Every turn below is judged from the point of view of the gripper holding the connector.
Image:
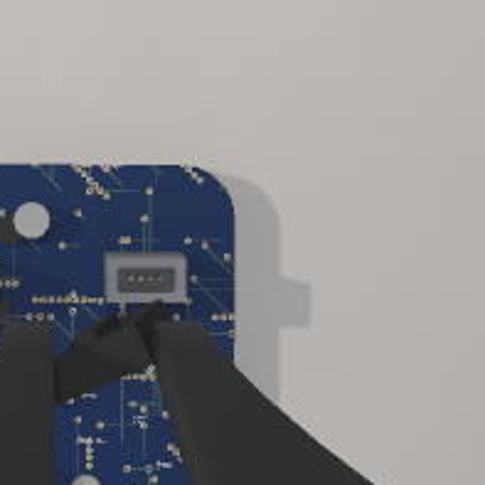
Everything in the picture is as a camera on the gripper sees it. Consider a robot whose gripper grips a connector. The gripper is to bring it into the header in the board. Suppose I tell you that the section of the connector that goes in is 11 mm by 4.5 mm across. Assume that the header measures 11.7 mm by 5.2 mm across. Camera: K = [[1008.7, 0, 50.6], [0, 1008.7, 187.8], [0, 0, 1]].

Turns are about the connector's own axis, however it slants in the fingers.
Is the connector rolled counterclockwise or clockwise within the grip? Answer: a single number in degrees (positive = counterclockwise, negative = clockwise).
26
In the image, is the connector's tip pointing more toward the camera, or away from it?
Away
